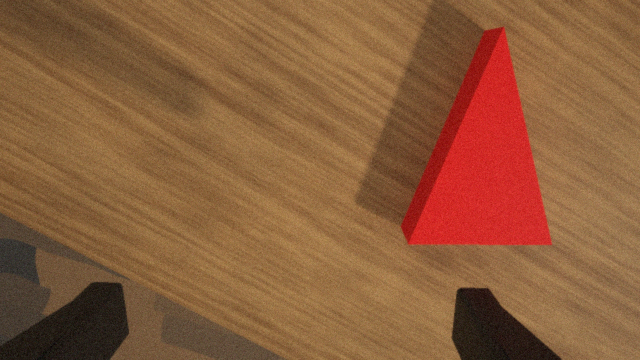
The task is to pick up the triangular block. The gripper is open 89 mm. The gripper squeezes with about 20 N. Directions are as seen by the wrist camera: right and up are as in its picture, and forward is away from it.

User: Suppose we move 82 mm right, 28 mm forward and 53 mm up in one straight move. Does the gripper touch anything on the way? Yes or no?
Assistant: No
